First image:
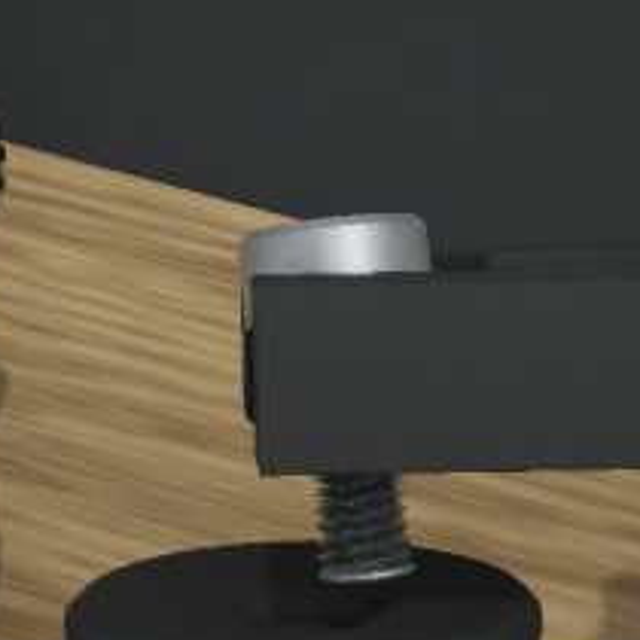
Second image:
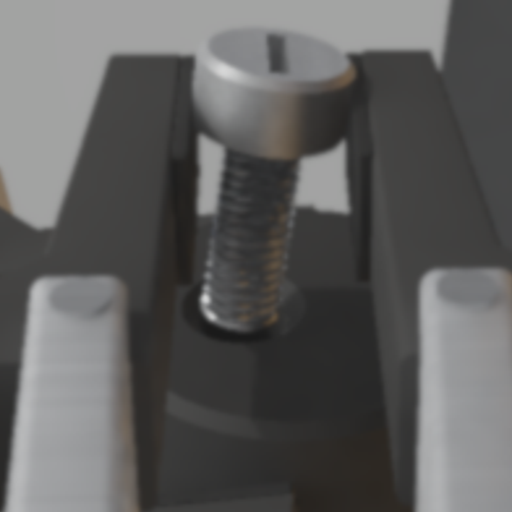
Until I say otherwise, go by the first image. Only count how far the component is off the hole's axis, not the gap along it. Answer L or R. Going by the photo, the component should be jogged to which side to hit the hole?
L

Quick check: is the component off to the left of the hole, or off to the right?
It's off to the right.

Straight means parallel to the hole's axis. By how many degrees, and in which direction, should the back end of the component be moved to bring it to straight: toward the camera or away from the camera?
8°, toward the camera

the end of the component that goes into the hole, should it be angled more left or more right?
left
